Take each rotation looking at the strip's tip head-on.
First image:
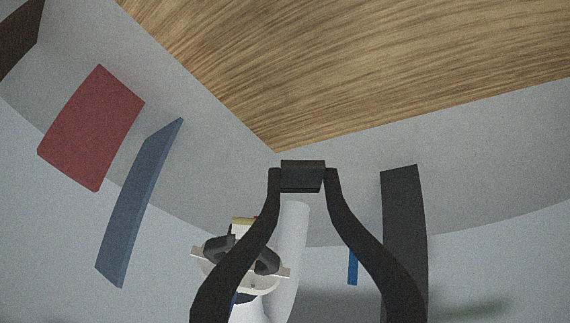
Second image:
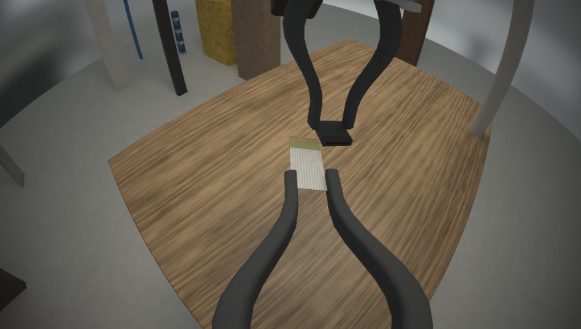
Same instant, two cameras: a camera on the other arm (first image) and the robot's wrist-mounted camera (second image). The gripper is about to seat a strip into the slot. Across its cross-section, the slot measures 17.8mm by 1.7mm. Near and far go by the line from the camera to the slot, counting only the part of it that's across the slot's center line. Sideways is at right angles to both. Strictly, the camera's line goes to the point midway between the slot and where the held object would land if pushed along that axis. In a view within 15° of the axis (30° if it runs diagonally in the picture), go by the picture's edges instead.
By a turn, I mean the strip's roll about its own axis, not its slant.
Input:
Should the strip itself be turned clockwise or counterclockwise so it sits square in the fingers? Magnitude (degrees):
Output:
clockwise, 10.3°

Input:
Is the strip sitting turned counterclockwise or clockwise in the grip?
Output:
counterclockwise
